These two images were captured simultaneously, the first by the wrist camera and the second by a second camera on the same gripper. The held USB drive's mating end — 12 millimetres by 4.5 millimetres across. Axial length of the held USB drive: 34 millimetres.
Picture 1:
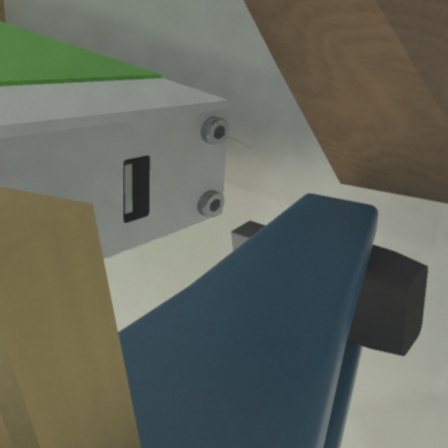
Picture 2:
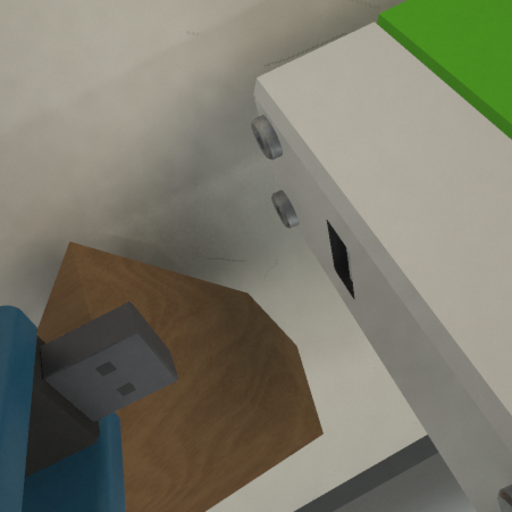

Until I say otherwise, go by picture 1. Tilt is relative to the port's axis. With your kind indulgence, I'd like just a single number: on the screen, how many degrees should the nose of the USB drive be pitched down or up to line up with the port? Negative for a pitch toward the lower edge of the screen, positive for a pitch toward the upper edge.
+2°
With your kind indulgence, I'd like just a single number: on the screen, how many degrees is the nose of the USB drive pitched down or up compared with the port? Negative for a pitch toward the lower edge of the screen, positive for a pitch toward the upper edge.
-2°
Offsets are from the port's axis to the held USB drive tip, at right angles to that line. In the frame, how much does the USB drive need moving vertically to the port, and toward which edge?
4.0 mm, toward the top edge
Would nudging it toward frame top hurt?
No
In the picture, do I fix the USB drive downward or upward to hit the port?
Fix it upward in the picture.
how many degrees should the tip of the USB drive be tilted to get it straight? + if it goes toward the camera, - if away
+2°
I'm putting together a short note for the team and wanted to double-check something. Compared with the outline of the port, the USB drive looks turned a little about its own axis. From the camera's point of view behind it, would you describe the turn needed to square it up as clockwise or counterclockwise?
Clockwise
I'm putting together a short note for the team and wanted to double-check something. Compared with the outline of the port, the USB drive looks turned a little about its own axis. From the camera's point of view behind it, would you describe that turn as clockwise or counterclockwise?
Counterclockwise
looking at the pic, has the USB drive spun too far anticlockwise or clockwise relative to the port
anticlockwise
